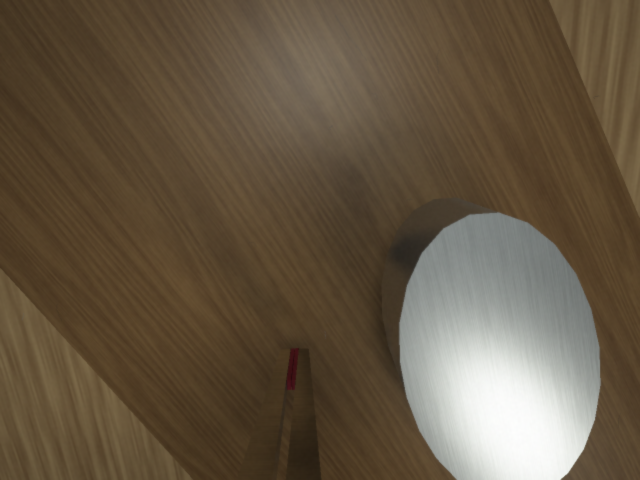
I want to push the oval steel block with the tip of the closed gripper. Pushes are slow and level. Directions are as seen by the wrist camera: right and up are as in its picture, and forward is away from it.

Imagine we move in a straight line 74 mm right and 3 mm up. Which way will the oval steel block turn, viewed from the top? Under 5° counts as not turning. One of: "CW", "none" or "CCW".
none

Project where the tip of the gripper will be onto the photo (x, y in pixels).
(451, 346)
